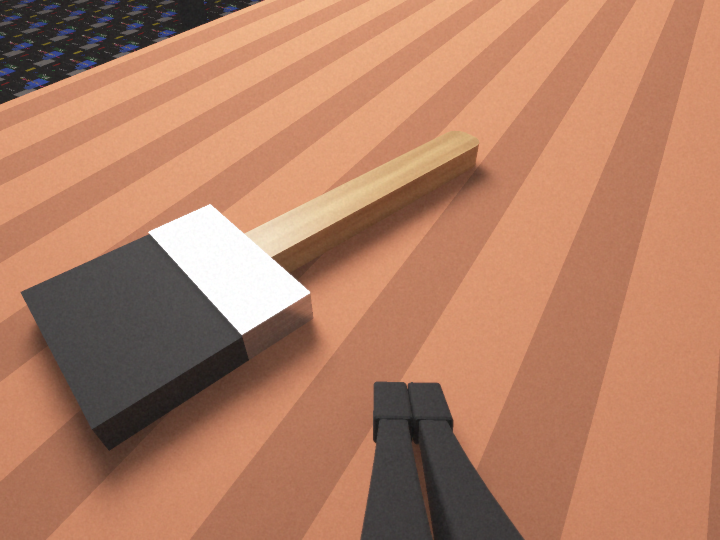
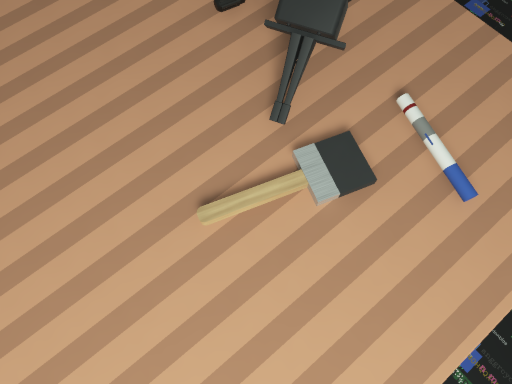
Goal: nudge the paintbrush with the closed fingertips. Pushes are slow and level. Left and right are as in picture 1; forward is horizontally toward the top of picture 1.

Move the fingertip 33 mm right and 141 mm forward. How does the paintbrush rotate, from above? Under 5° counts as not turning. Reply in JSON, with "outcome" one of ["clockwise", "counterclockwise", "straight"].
{"outcome": "counterclockwise"}

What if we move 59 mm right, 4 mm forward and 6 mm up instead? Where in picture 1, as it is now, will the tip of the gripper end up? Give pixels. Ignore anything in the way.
(615, 369)

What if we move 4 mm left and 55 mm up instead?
(400, 250)

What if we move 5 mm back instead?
(407, 410)
